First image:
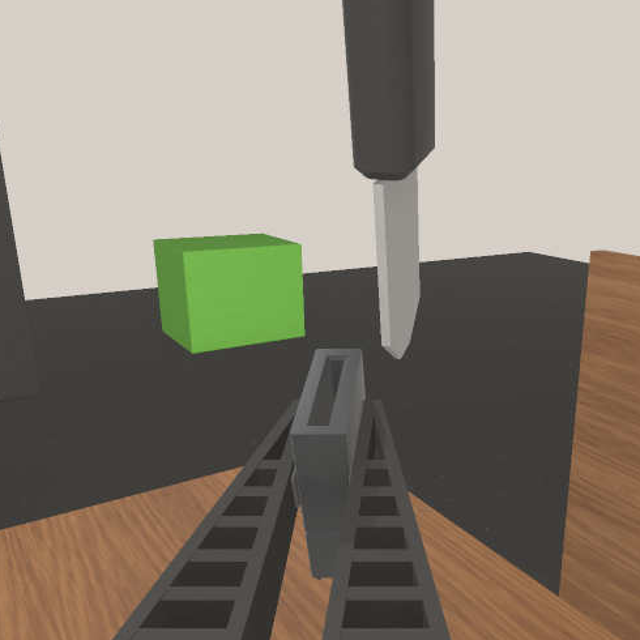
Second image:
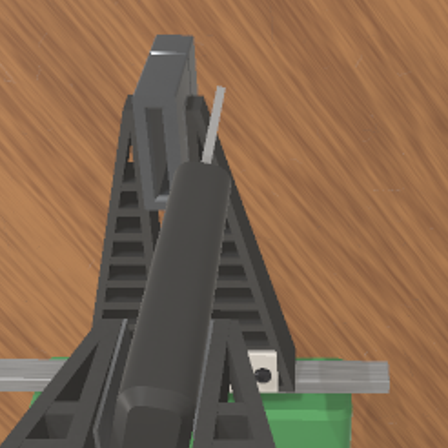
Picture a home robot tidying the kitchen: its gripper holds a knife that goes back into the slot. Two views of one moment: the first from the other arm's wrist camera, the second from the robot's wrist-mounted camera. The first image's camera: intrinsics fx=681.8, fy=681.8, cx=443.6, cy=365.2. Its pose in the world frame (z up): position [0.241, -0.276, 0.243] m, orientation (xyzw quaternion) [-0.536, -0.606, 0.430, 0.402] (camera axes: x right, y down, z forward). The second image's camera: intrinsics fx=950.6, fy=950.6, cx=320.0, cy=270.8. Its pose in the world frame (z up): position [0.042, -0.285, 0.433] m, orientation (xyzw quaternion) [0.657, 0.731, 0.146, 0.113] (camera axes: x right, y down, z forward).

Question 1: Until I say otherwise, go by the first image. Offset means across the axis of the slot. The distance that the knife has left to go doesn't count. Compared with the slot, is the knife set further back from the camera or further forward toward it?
Further back
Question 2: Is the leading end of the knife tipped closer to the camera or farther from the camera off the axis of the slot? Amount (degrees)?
0°
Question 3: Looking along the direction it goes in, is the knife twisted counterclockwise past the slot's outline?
No.
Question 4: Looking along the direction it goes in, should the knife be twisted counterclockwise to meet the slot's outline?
Yes.
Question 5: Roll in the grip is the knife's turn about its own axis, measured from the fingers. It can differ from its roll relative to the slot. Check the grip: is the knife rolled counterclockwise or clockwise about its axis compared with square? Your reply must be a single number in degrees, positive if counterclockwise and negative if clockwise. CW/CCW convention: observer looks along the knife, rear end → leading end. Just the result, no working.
-13
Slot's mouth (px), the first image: (329, 387)
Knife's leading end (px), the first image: (403, 350)
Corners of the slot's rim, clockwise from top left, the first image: (330, 357), (344, 357), (328, 422), (312, 422)
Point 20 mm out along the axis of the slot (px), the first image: (320, 303)
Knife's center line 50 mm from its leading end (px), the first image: (394, 122)
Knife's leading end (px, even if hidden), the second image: (215, 117)
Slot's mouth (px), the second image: (159, 155)
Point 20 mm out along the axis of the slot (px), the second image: (147, 194)
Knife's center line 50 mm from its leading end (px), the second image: (194, 225)
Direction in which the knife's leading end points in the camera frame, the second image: [0.00, -0.58, 0.82]
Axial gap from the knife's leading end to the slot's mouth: 2 mm
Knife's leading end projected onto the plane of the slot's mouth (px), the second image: (216, 113)
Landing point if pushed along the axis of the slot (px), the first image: (403, 358)
